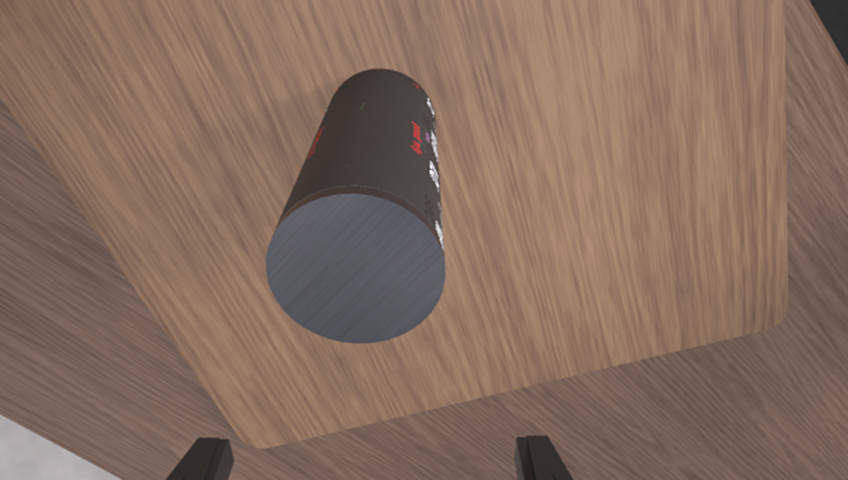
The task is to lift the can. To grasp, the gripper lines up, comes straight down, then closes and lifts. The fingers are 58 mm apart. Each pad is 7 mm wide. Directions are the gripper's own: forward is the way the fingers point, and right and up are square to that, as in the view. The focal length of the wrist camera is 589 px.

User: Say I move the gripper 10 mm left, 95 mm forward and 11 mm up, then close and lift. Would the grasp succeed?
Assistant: Yes

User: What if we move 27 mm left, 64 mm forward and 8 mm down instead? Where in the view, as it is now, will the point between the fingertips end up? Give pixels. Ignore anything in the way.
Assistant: (299, 298)
